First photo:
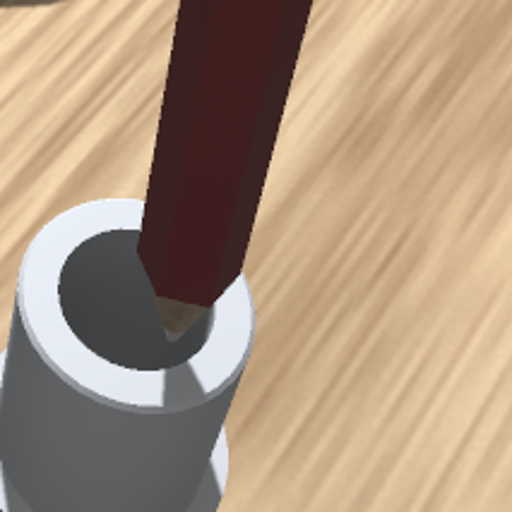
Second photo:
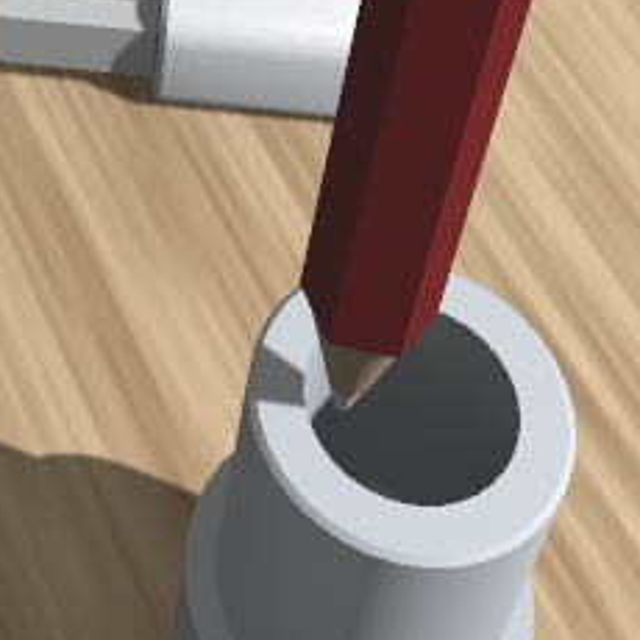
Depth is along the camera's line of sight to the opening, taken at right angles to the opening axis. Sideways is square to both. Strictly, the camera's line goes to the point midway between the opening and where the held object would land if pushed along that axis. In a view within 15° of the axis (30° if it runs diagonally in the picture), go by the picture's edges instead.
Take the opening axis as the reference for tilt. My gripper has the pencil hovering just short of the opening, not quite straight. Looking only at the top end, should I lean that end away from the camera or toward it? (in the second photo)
Toward the camera.

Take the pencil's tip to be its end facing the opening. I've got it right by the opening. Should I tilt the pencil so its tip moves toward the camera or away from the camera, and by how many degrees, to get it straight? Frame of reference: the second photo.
Tip away from the camera, 3°

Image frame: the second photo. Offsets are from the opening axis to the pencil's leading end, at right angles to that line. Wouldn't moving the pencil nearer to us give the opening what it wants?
No

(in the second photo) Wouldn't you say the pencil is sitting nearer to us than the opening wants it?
Yes

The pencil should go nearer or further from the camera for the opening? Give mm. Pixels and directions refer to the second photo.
Further, 2 mm.

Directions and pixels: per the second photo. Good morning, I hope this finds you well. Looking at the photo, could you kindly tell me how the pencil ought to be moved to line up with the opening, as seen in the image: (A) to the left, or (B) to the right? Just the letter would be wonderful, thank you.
B
